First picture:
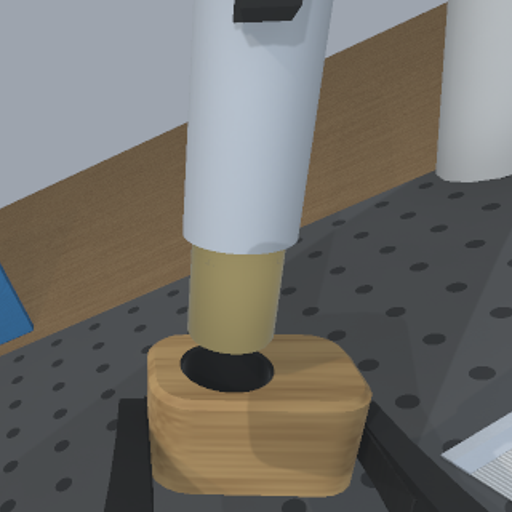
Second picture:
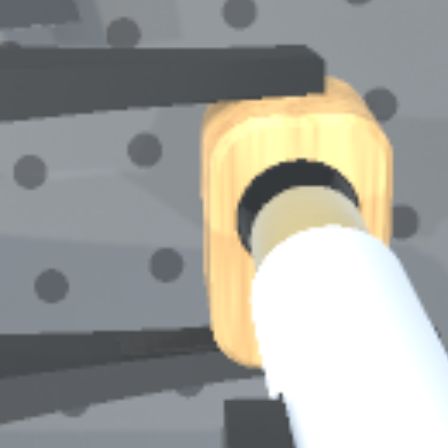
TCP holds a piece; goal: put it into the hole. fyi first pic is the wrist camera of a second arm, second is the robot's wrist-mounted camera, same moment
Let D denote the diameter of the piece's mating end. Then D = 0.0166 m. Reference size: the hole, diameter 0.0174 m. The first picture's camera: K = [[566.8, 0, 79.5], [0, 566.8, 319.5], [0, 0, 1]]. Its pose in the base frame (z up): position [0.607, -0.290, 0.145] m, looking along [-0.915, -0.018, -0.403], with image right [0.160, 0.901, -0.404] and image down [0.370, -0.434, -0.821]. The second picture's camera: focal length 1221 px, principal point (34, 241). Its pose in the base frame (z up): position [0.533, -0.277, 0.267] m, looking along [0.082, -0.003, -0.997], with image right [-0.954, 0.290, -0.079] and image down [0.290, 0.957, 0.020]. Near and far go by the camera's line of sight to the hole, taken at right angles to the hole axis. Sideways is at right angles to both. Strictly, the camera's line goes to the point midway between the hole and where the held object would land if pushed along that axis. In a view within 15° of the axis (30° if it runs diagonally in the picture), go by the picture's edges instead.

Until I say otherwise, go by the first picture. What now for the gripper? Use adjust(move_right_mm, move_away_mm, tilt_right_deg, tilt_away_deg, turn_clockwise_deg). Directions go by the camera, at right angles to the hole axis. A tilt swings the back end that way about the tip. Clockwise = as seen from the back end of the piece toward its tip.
adjust(0.0, -0.4, 0, 0, 0)
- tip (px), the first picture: (229, 333)
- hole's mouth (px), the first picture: (226, 365)
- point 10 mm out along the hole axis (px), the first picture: (230, 323)
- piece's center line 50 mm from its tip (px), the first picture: (256, 56)
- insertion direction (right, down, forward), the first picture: [0.04, 0.88, 0.47]
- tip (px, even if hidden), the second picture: (307, 236)
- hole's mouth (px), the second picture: (297, 217)
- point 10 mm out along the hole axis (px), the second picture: (306, 242)
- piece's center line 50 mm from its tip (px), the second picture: (369, 412)
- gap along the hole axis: 7.5 mm
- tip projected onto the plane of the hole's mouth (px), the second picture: (300, 217)
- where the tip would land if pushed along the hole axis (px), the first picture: (226, 365)
